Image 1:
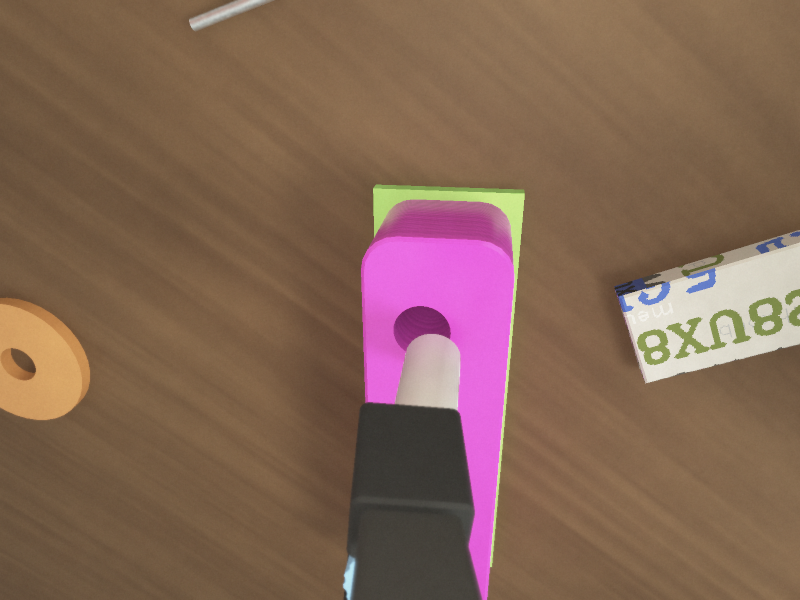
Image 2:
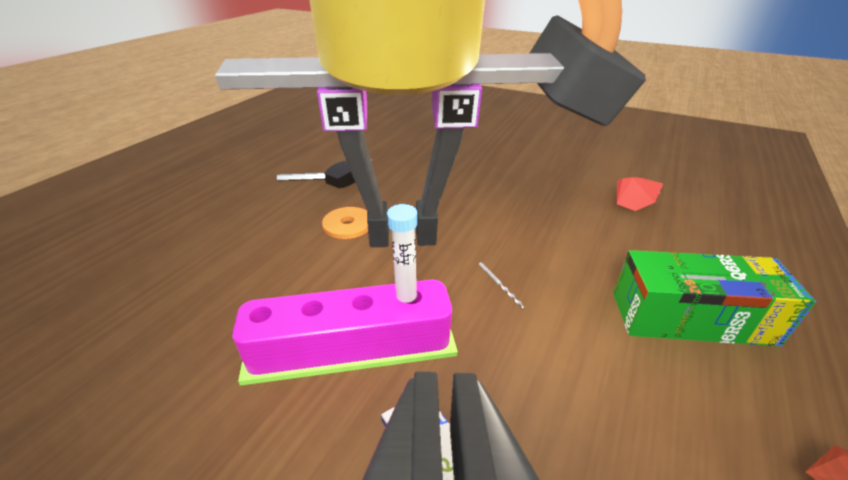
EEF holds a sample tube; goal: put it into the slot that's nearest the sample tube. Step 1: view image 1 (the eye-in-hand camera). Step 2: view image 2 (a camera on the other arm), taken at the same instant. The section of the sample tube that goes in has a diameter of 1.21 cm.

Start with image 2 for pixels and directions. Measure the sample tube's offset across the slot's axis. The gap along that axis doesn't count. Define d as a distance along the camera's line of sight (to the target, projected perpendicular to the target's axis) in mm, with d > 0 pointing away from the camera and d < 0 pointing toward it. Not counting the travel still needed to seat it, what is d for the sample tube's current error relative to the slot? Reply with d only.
-3.5

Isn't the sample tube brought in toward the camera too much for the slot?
Yes

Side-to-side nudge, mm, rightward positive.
3.0 mm
